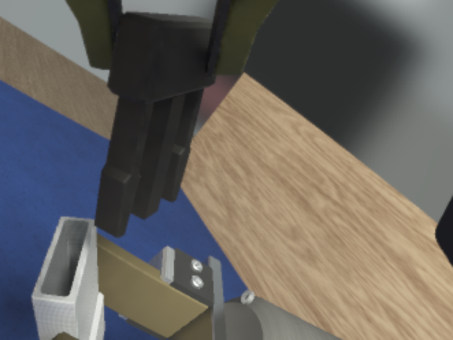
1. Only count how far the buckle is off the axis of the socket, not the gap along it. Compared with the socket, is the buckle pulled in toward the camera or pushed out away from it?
Pulled in

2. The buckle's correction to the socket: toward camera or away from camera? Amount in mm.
Away from camera, 4 mm.

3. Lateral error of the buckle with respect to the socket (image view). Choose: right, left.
Right

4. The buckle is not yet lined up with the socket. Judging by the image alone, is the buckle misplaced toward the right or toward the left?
Toward the right

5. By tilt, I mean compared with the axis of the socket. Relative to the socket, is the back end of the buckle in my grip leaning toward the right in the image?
Yes

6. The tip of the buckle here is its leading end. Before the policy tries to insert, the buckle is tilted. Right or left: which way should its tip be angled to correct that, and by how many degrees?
Right, 10 degrees

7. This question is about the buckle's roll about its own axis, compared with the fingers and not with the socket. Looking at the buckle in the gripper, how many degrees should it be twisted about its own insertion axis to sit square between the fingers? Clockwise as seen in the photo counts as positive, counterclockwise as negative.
-29°

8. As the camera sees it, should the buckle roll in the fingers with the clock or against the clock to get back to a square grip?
against the clock

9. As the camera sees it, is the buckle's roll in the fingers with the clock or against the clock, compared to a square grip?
with the clock

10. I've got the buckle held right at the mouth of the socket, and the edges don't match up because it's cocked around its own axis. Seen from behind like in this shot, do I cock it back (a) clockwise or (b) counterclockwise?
b

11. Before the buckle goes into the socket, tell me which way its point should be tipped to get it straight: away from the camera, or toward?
Away

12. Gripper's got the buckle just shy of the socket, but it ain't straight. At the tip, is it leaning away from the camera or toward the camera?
Toward

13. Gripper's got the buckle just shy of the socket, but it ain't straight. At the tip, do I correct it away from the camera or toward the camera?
Away
